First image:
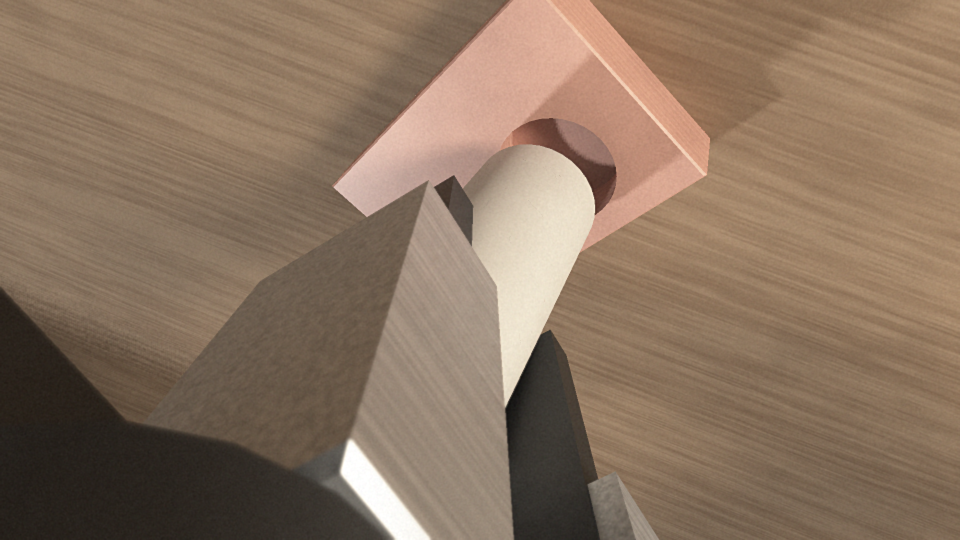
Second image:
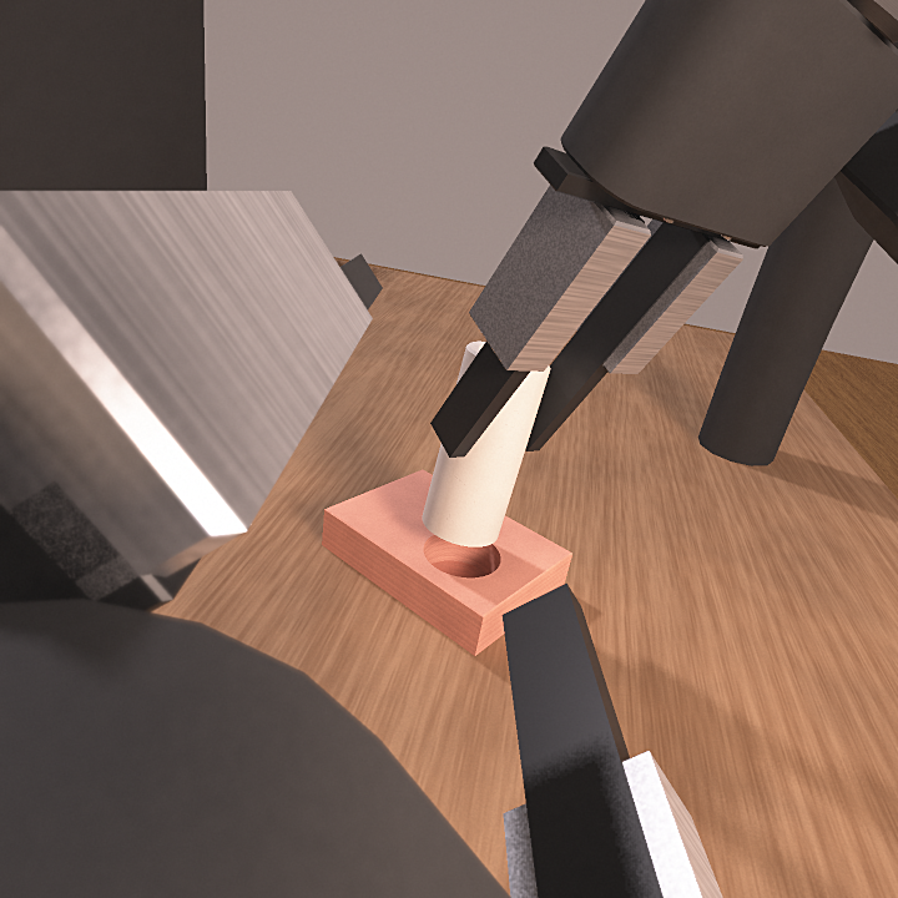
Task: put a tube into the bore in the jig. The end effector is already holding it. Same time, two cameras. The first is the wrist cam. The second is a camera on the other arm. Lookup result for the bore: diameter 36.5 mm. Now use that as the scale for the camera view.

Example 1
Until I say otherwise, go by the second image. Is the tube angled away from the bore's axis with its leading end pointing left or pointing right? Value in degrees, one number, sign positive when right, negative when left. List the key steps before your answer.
Leading end at x=460, y=525
30 mm back along its center line: x=476, y=467
If it were straight, that would be at x=470, y=468
The difference has a component of 5.9 px right
At about 2.26 px/mm, that's 5.9 / 2.26 = 2.6 mm
Its tail end leans asin(2.6 / 30) = 5° that way, so its leading end points left
So: -5

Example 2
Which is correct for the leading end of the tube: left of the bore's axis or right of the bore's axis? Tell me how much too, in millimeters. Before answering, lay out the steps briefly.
Leading end at x=460, y=525, bore at x=462, y=553
Gap along the axis ≈ 12.9 mm
Pushed straight in, it lands at x=456, y=548
Its miss has a component of 6.9 px left
Scale that way ≈ 2.14 px/mm
Offset = 6.9 / 2.14 = 3.2 mm
So: left, 3.2 mm

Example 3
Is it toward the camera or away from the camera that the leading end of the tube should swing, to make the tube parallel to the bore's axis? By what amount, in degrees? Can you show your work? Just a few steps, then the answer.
Leading end at x=460, y=525
30 mm back along its center line: x=476, y=467
If it were straight, that would be at x=470, y=468
The difference has a component of 2.6 px away from the camera
At about 1.04 px/mm, that's 2.6 / 1.04 = 2.5 mm
Its tail end leans asin(2.5 / 30) = 5° that way, so its leading end points toward the camera
So: away, 5°

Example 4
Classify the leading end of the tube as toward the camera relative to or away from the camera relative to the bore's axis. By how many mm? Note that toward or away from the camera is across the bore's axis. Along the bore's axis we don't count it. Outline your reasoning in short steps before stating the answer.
The second image: leading end at x=460, y=525, bore at x=462, y=553
The first image: leading end at x=533, y=203, bore at x=555, y=173
Let g be the gap along the axis, d the offset away from the second image's camera, and s the offset to the right in the second image
s ≈ -3.2 mm
In the second image it looks 12.3 mm out along the axis: 0.82 g + 0.57 d = 12.3
In the first image it looks -2.7 mm across the axis (right is positive): -0.99 d - 0.12 s = -2.7
Solving: g = 12.8 mm, d = 3.1 mm
So: away, 3.1 mm

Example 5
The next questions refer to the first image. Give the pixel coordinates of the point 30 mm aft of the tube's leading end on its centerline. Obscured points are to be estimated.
x=497, y=256

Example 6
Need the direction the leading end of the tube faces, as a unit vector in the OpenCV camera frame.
[0.36, -0.53, 0.76]

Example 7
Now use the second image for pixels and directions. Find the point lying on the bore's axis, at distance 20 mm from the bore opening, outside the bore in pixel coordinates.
x=469, y=517

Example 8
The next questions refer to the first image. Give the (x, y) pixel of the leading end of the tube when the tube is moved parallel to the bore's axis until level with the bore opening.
x=543, y=179

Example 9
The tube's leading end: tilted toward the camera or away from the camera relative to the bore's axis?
away

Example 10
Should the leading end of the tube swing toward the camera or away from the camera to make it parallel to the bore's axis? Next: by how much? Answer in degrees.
toward, 4°
